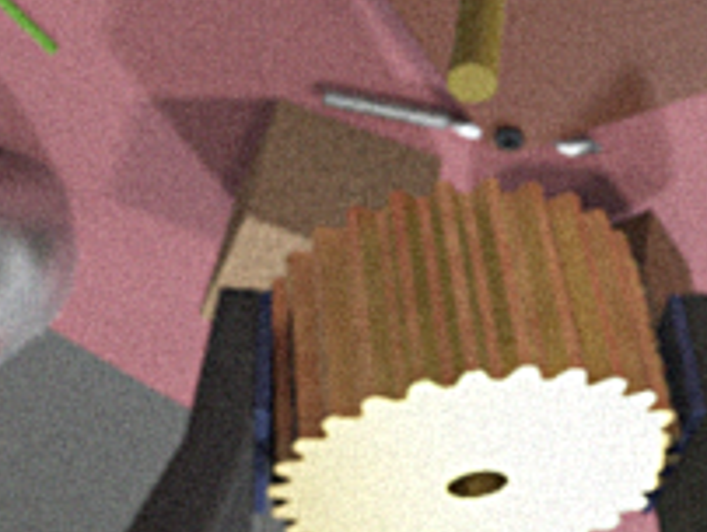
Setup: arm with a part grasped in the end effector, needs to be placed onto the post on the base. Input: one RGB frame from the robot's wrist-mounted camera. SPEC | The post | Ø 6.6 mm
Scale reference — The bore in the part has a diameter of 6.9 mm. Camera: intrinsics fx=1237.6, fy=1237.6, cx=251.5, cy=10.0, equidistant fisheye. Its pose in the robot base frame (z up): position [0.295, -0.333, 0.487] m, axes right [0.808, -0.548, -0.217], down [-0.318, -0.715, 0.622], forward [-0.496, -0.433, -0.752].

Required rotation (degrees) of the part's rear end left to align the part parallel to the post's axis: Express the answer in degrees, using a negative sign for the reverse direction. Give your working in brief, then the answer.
Leading end at x=450, y=304
20 mm back along its center line: x=474, y=460
If it were straight, that would be at x=427, y=458
The difference has a component of 46.3 px right
At about 9.91 px/mm, that's 46.3 / 9.91 = 4.7 mm
Its rear end leans asin(4.7 / 20) = 14° that way, so its leading end points left
Answer: 14
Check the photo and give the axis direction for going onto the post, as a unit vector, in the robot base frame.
[0.00, 0.00, -1.00]
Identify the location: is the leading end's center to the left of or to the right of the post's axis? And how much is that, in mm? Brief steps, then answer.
Leading end at x=450, y=304, post at x=471, y=83
Gap along the axis ≈ 36.3 mm
Pushed straight on, it lands at x=479, y=85
Its miss has a component of 7.9 px right
Scale that way ≈ 7.6 px/mm
Offset = 7.9 / 7.6 = 1.0 mm
Answer: Right, 1.0 mm
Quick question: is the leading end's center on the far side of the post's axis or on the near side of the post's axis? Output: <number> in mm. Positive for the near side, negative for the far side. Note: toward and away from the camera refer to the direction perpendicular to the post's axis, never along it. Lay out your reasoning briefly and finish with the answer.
Leading end at x=450, y=304, post at x=471, y=83
Gap along the axis ≈ 36.3 mm
Pushed straight on, it lands at x=479, y=85
Its miss has a component of 0.5 px to the far side
Scale that way ≈ 5.66 px/mm
Offset = 0.5 / 5.66 = 0.1 mm
Answer: -0.1
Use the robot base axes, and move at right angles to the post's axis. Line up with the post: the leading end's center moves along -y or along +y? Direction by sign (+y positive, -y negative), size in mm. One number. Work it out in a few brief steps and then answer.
Move right ≈ -1.0 mm, along [0.84, -0.54, 0.00]
Move to the far side ≈ -0.1 mm, along [-0.54, -0.84, 0.00]
y: -1.0 × -0.54 + -0.1 × -0.84 = 0.6 mm
Answer: 0.6
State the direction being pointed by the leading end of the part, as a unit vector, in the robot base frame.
[-0.20, 0.13, -0.97]
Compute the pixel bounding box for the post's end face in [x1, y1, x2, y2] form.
[447, 64, 496, 102]
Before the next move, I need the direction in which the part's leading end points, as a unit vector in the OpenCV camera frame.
[-0.02, -0.63, 0.77]
